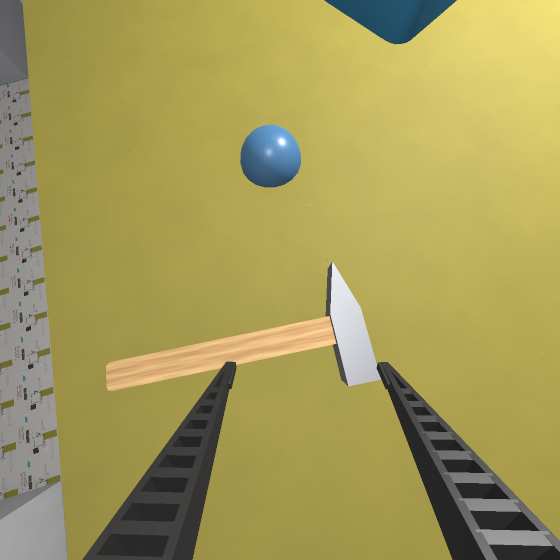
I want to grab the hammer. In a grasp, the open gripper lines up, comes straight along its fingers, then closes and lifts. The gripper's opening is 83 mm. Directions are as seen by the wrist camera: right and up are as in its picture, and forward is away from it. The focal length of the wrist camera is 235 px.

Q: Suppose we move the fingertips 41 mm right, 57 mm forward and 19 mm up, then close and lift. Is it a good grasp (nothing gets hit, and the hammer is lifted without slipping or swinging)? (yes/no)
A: no

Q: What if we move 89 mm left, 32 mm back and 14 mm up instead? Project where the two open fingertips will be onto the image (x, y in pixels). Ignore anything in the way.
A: (33, 358) and (209, 358)

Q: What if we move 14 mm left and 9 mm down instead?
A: (213, 379) and (353, 379)

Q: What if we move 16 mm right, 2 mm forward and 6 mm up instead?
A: (263, 354) and (402, 354)

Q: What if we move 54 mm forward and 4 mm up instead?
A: (248, 336) and (349, 335)

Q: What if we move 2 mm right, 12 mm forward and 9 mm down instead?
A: (242, 372) and (371, 372)

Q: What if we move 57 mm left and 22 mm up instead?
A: (141, 327) and (280, 327)

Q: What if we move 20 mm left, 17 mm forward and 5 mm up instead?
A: (211, 347) and (335, 347)
